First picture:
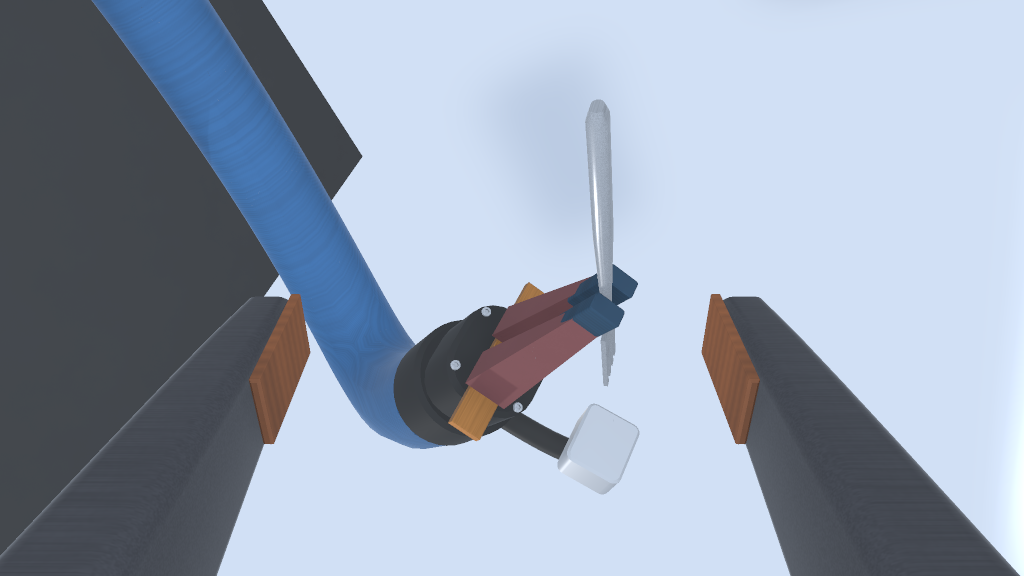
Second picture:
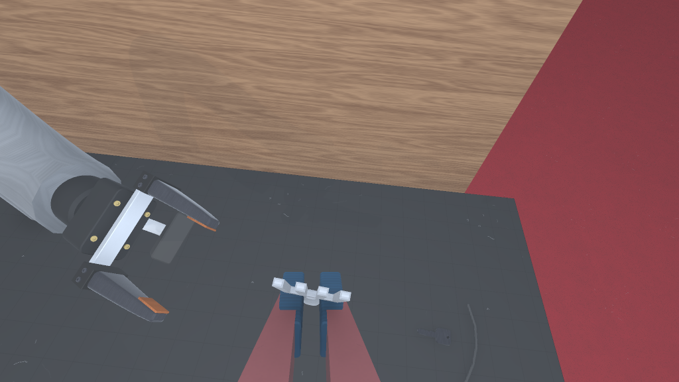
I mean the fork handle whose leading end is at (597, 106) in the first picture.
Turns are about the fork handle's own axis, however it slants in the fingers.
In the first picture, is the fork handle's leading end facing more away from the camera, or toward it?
Toward
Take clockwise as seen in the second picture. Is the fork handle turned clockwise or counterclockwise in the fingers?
Clockwise
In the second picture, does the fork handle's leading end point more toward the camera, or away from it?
Away
